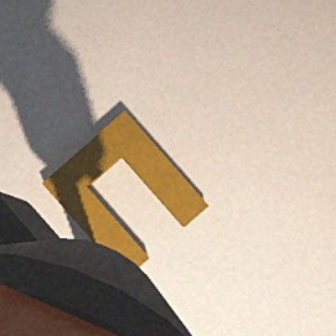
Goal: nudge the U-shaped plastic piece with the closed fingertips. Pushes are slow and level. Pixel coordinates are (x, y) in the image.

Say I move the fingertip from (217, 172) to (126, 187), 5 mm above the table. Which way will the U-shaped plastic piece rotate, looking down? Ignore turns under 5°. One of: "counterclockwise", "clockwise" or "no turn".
no turn
